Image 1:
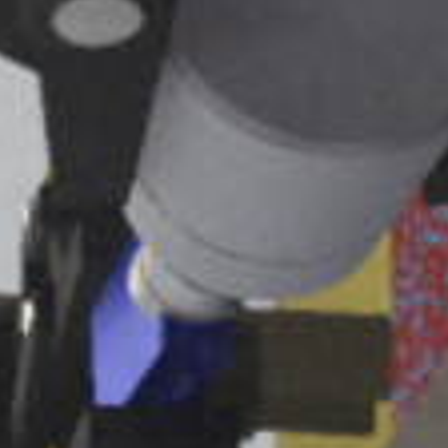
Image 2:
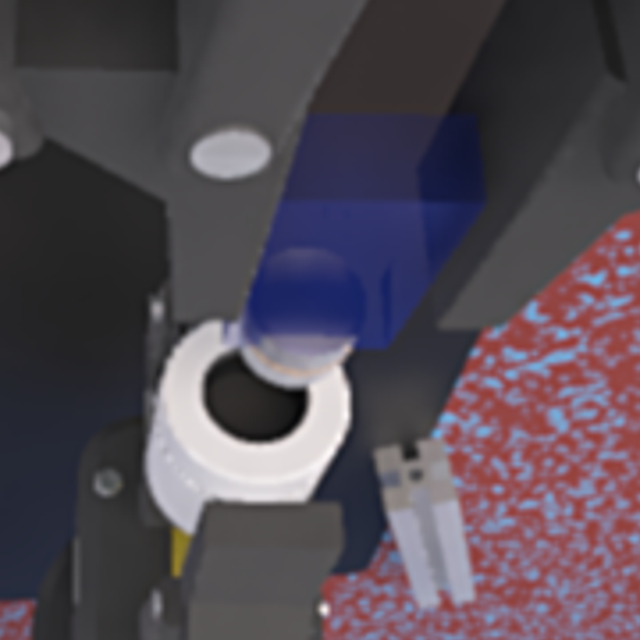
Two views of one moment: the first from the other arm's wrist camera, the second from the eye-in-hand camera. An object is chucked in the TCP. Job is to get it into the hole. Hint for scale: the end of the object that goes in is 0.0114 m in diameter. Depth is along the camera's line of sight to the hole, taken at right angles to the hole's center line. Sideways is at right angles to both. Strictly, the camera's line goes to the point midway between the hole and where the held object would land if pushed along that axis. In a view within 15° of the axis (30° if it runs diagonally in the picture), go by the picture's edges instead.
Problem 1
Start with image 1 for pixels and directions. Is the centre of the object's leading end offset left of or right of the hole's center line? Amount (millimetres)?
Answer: Left, 1.0 mm
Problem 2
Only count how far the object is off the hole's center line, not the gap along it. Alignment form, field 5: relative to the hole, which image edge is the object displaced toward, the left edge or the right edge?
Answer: Left edge
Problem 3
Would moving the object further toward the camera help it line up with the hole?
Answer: Yes
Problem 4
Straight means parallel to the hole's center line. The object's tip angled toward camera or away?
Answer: away
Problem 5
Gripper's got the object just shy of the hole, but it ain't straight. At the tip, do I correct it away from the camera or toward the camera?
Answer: Toward
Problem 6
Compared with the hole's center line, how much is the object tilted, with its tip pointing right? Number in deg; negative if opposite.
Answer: 5
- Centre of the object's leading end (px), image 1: x=212, y=242
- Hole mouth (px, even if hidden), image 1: x=253, y=177
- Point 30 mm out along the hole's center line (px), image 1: x=194, y=313
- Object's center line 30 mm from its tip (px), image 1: x=137, y=358
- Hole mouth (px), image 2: x=255, y=393
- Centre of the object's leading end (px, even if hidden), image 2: x=291, y=336
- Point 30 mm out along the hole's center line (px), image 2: x=307, y=256
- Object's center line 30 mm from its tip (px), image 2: x=354, y=197
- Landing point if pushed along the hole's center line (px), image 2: x=266, y=398
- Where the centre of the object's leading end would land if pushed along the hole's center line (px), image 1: x=245, y=163
